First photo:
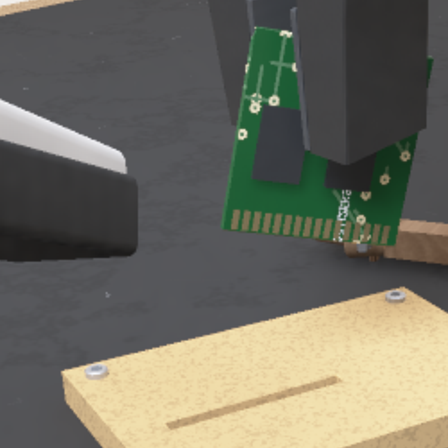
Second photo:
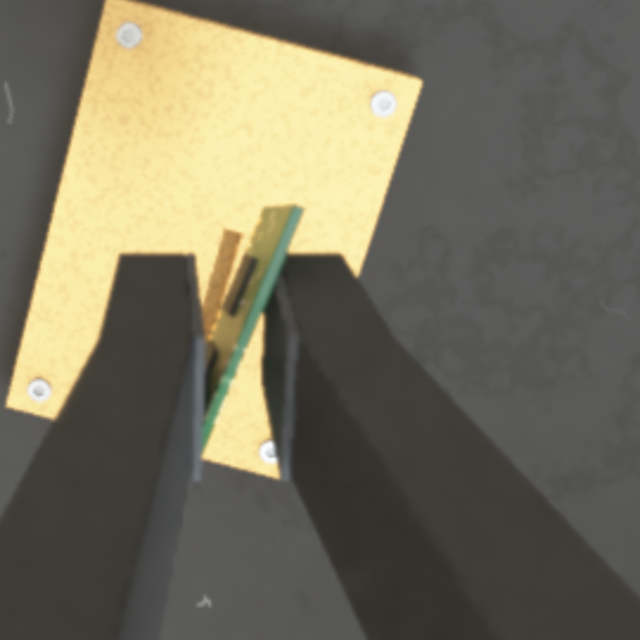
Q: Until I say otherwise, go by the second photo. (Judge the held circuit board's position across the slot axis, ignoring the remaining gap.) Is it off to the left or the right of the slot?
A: right

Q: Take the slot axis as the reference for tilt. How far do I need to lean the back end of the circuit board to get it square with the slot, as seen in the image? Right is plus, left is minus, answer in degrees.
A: -4°

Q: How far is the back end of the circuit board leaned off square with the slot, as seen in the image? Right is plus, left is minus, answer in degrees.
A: 4°

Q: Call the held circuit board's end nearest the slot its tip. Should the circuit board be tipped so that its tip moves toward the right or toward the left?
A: Its tip should move toward the right.

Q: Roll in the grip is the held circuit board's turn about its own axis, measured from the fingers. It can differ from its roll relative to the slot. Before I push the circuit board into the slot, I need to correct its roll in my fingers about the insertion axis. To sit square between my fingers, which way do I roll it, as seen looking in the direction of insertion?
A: Counterclockwise

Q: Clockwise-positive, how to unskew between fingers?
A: -22°

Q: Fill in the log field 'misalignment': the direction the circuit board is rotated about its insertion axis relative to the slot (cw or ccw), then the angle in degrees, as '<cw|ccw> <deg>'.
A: cw 7

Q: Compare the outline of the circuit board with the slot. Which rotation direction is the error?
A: Clockwise

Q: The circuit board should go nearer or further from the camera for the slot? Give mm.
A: Further, 12.6 mm.

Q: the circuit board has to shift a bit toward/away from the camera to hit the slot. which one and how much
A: away, 12.6 mm

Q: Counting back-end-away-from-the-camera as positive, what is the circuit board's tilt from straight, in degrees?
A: -14 degrees

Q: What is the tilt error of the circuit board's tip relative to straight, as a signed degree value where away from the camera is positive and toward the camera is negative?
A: +14°

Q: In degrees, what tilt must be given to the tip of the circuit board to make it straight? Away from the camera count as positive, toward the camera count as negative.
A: -14°
